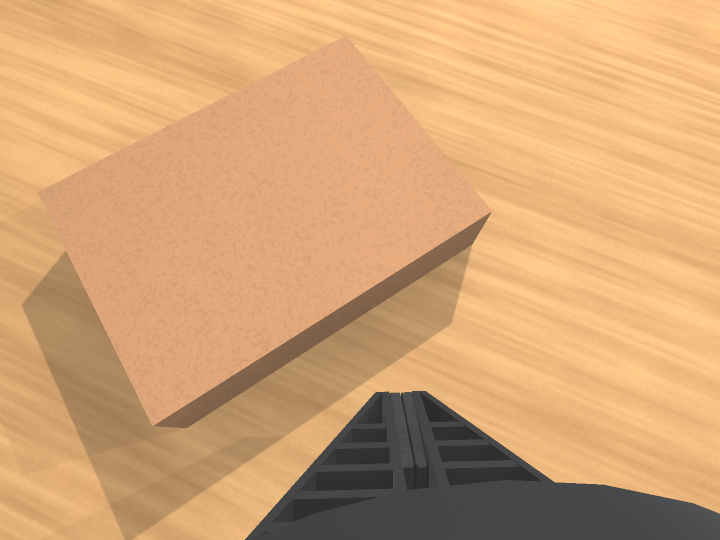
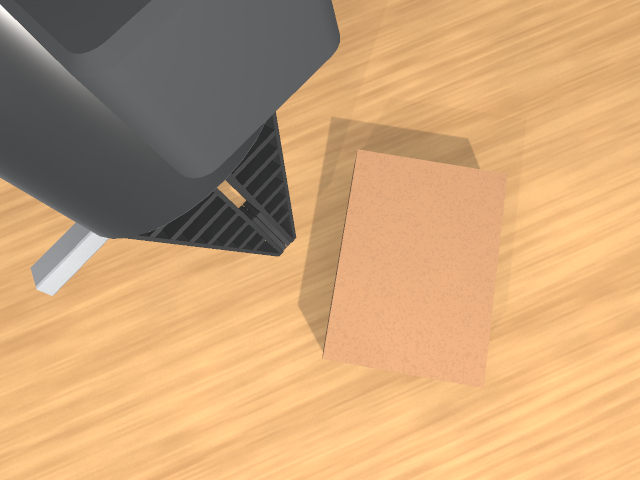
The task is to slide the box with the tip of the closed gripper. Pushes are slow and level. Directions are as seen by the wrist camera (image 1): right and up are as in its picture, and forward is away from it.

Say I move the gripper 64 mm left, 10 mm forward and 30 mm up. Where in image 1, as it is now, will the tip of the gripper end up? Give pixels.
(143, 283)

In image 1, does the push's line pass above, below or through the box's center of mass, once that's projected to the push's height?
Below it

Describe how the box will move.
It slides, and turns clockwise by about 35° (seen from above).
